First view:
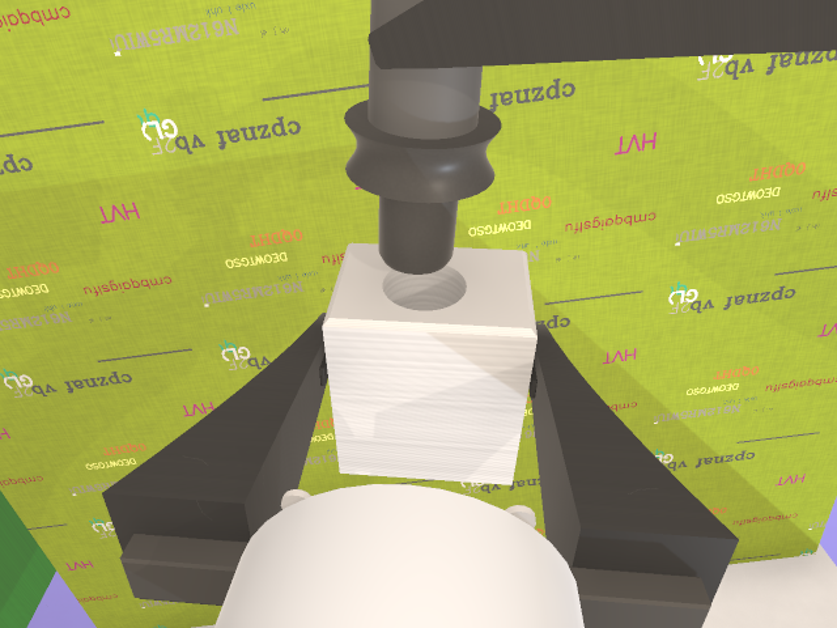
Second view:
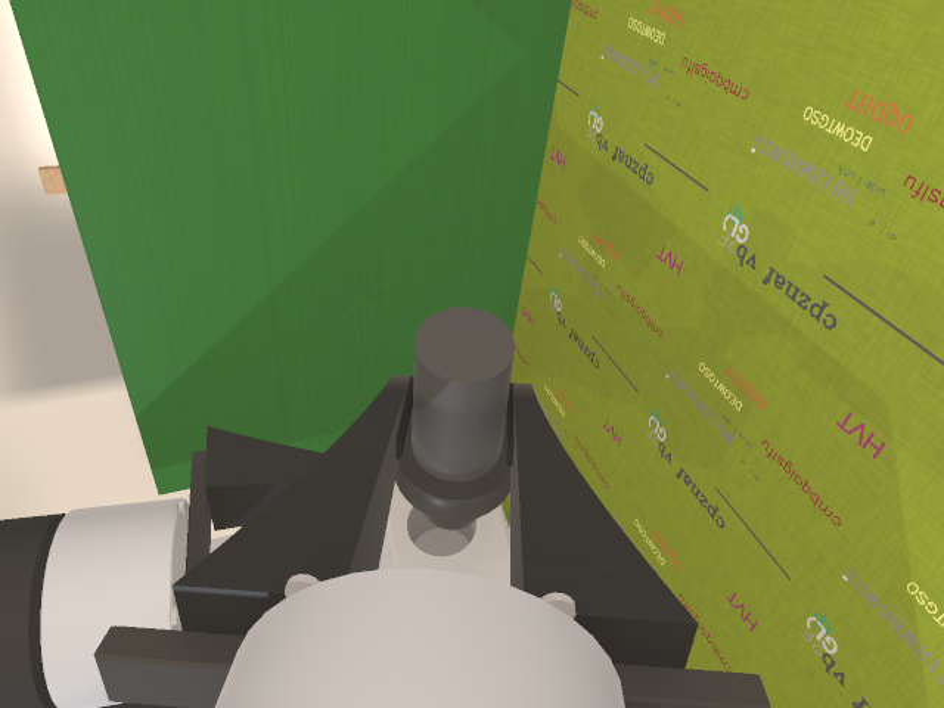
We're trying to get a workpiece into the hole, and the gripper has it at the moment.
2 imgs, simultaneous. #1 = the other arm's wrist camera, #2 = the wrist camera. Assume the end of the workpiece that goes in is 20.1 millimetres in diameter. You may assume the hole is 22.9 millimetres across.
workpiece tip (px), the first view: (415, 256)
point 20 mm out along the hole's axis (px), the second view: (441, 492)
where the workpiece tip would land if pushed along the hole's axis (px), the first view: (415, 276)
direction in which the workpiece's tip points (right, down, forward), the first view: [-0.04, 0.80, 0.60]
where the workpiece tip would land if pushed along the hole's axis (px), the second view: (451, 513)
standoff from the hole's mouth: 0.007 m
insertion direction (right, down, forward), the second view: [-0.02, 0.67, 0.74]
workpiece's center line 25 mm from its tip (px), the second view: (454, 464)
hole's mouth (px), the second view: (441, 523)

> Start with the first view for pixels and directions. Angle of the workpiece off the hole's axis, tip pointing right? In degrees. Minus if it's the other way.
-2

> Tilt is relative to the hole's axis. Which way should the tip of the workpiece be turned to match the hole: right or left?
Right
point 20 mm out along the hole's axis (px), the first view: (425, 220)

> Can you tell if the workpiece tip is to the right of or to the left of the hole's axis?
left

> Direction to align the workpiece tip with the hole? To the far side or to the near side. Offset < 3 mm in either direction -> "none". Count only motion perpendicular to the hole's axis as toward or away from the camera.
near side

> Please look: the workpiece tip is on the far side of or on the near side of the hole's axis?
far side
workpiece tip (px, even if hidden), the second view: (451, 504)
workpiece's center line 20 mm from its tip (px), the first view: (419, 187)
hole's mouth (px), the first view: (424, 284)

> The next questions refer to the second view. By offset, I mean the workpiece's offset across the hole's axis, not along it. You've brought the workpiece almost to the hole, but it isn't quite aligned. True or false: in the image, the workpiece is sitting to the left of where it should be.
False

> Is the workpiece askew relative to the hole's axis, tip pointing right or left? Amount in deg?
2° left

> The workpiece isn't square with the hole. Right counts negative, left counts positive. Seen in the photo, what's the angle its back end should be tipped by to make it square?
2°
